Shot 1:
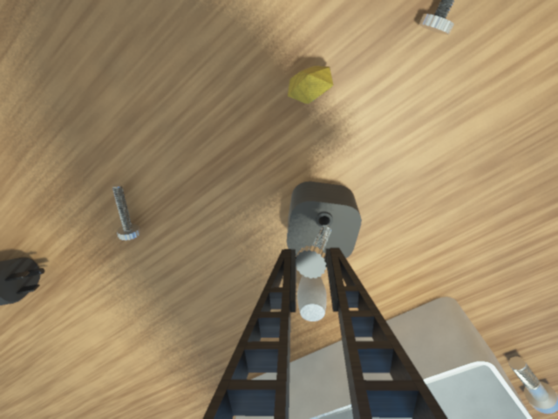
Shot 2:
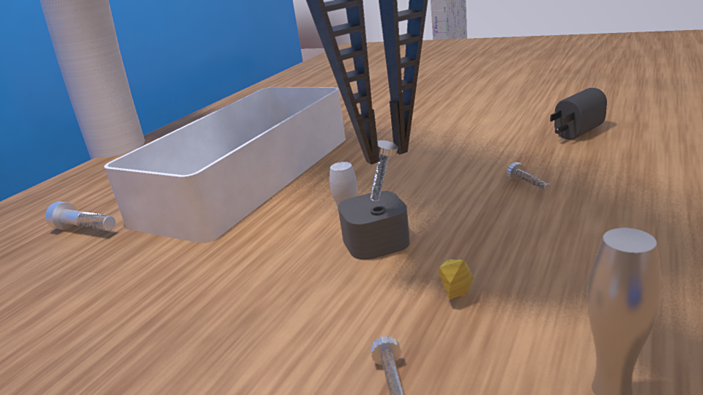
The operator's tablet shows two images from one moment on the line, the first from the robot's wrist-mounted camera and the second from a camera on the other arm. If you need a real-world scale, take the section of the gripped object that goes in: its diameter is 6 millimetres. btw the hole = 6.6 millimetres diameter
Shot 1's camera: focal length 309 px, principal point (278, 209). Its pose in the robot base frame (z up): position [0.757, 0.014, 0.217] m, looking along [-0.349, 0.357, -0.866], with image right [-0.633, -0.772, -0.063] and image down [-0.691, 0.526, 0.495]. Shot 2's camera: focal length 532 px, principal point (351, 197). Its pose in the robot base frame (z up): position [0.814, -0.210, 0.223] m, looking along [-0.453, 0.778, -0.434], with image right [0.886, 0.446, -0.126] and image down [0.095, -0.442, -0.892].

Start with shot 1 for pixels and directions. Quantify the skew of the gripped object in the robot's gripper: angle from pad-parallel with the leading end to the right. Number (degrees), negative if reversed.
15
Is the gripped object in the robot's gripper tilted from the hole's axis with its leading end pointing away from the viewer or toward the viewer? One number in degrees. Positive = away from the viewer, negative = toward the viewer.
10
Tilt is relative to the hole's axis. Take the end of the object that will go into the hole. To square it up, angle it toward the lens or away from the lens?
Toward the lens
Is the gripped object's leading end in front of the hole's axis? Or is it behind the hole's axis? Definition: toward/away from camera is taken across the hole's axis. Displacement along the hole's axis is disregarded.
behind
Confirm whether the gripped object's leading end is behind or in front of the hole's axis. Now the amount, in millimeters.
1.8 mm behind
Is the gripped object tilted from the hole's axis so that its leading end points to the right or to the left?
right
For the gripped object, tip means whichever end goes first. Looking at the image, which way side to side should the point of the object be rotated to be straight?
Left
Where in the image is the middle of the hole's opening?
(324, 220)
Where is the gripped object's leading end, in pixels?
(326, 229)
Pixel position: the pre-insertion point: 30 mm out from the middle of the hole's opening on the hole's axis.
(328, 253)
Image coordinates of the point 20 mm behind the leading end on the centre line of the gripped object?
(318, 246)
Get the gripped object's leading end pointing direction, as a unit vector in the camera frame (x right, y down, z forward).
[0.32, -0.35, 0.88]
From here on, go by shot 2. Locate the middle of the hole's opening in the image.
(377, 209)
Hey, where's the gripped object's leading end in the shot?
(374, 199)
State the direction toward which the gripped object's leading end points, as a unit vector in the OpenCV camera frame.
[-0.17, 0.88, 0.44]
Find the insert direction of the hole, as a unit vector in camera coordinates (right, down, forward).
[0.13, 0.89, 0.43]
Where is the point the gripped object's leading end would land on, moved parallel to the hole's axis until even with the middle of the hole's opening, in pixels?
(375, 208)
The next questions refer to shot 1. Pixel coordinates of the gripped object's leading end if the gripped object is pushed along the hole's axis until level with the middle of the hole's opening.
(325, 223)
